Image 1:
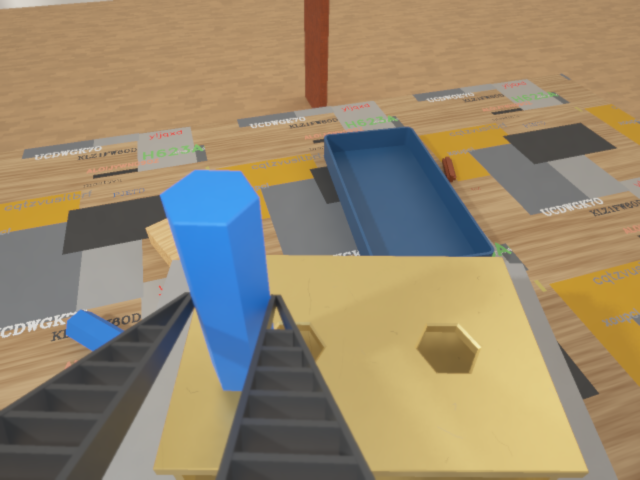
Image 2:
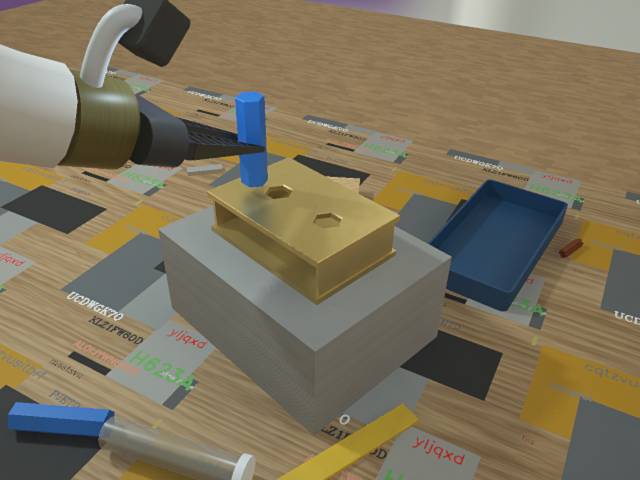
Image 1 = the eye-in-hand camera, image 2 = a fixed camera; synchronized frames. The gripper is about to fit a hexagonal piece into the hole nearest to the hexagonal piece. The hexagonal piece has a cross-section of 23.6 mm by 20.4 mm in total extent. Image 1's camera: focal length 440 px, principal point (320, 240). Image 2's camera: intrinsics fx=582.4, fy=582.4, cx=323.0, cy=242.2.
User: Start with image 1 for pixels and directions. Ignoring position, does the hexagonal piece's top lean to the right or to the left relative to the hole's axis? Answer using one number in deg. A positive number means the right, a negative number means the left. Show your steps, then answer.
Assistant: Tip at (245, 364)
50 mm back along its center line: (225, 272)
If it were straight, that would be at (225, 272)
The difference has a component of 0.0 px to the left
At about 3.66 px/mm, that's 0.0 / 3.66 = 0.0 mm
Its top leans asin(0.0 / 50) = 0° that way
Answer: 0
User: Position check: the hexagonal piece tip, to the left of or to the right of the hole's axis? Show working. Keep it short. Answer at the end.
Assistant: Tip at (245, 364), hole at (293, 345)
Gap along the axis ≈ 8.3 mm
Pushed straight in, it lands at (247, 376)
Its miss has a component of 49.1 px to the left
Scale that way ≈ 2.64 px/mm
Offset = 49.1 / 2.64 = 18.6 mm
Answer: left
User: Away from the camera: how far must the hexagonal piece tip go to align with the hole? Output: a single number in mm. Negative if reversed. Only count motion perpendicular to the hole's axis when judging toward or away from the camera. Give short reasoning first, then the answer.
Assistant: Image 1: tip at (245, 364), hole at (293, 345)
Image 2: tip at (254, 181), hole at (278, 191)
Let g be the gap along the axis, d the offset away from image 1's camera, and s the offset to the right in image 1
s ≈ -18.6 mm
In image 1 it looks -5.2 mm out along the axis: 0.53 g + 0.84 d + 0.08 s = -5.2
In image 2 it looks 9.3 mm out along the axis: 0.86 g + 0.4 d - 0.32 s = 9.3
Solving: g = 8.4 mm, d = -9.7 mm
Answer: 9.7
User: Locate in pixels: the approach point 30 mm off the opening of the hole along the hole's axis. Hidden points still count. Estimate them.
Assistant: (290, 298)
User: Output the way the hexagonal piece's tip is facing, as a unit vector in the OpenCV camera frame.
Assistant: [-0.01, 0.72, 0.70]
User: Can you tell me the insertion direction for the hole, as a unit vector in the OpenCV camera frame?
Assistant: [-0.01, 0.72, 0.70]
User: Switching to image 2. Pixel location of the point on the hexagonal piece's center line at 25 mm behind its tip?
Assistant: (253, 155)
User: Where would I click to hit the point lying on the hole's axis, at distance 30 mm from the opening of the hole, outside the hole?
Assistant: (277, 161)
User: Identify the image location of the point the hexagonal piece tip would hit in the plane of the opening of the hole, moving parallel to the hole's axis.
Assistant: (255, 189)
